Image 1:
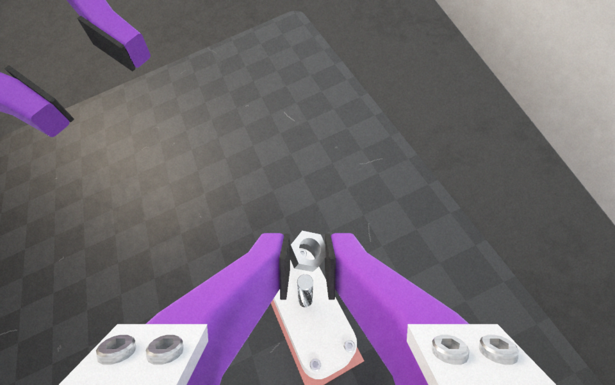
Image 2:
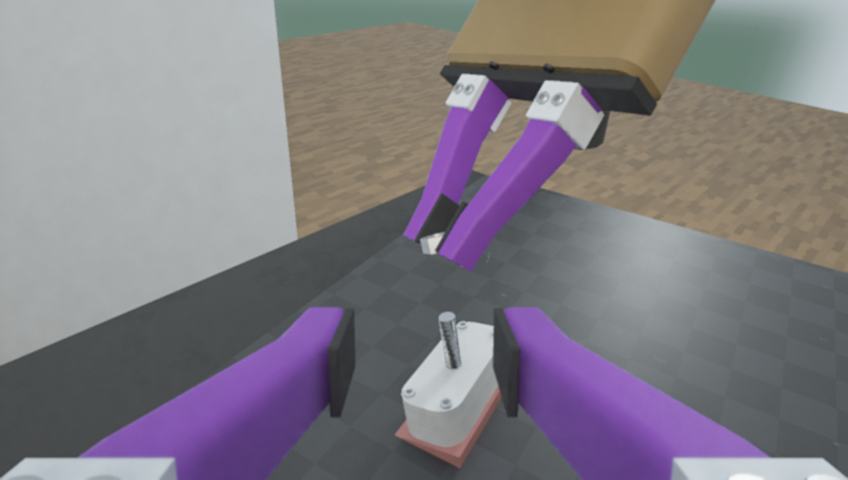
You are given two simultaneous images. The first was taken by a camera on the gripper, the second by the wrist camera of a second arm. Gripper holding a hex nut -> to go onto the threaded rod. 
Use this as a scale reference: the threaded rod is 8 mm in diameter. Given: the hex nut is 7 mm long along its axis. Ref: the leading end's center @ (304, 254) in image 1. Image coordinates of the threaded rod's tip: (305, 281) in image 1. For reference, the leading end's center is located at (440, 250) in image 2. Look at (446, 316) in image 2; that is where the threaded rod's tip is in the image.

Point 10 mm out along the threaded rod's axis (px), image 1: (305, 273)
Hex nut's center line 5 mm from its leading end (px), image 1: (308, 250)
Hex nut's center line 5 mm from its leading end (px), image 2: (437, 239)
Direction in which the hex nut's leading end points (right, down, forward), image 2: [0.21, 0.97, 0.13]
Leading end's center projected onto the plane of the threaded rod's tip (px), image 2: (449, 315)
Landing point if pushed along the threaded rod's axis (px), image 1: (305, 284)
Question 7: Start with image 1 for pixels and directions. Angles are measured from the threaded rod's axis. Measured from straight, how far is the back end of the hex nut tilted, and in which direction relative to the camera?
7°, toward the camera
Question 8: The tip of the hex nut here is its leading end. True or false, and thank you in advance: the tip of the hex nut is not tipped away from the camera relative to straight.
False
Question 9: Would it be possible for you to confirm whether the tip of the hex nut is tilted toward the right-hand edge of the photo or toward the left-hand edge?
It is tilted toward the left-hand edge.
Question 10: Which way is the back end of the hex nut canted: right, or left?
It's canted right.
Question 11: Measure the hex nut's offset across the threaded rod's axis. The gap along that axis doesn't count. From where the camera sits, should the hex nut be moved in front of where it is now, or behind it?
behind
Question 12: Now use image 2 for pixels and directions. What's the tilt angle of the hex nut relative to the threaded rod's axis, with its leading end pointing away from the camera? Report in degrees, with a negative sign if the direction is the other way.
-18
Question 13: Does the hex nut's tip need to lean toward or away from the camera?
It needs to lean away from the camera.
